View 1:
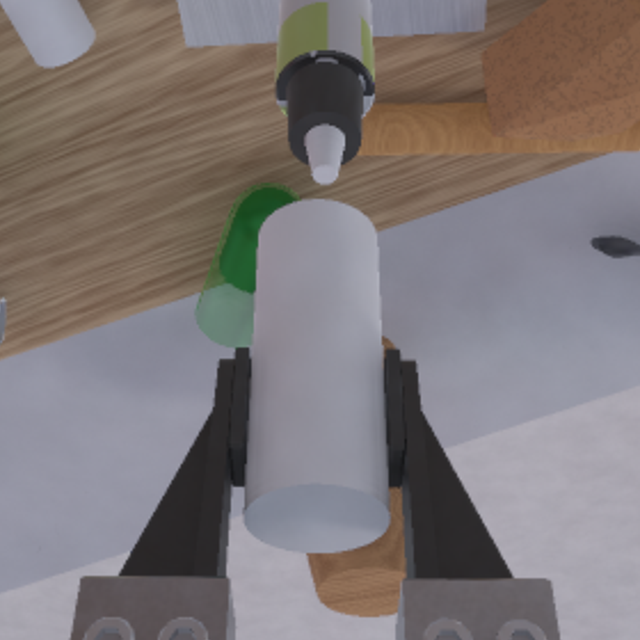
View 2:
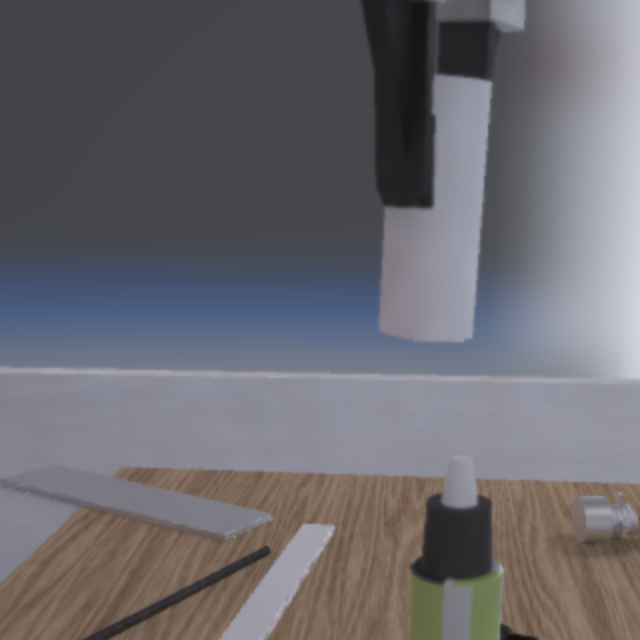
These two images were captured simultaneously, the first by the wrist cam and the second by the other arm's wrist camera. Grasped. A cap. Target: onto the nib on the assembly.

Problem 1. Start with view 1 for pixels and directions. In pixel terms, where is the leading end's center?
(317, 240)
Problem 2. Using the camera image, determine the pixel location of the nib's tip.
(325, 174)
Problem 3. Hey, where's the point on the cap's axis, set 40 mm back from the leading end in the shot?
(317, 462)
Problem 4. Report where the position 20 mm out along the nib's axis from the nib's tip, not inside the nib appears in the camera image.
(325, 255)
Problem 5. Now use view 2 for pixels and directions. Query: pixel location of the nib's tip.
(461, 458)
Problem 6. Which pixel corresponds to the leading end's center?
(425, 333)
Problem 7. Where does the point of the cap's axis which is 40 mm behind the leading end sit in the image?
(439, 125)
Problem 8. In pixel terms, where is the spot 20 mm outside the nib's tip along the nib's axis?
(465, 361)
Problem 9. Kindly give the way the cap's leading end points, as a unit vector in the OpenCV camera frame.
[-0.08, 0.96, 0.26]
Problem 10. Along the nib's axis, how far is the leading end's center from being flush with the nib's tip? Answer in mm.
24.9 mm
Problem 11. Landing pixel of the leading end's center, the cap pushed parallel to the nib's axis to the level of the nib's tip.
(421, 453)
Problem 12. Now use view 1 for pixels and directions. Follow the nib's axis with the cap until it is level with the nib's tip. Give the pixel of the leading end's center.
(318, 137)
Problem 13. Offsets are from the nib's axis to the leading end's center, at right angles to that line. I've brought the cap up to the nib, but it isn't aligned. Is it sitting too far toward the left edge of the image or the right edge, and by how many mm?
The left edge, 1.2 mm
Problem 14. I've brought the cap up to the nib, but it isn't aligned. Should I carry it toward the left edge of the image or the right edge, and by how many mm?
The right edge, 1.2 mm
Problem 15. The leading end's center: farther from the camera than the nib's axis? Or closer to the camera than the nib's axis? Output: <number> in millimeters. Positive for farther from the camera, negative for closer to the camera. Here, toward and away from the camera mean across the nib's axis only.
-8.5
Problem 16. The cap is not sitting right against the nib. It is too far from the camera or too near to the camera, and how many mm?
Too near to the camera, by 8.5 mm.
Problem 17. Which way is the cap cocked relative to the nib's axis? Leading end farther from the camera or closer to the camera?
Closer
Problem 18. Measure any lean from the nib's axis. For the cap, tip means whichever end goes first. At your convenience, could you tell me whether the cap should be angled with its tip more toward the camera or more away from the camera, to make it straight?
Away
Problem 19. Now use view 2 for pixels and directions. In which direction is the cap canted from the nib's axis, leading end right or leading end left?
Left
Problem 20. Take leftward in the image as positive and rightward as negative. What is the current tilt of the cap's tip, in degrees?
2°
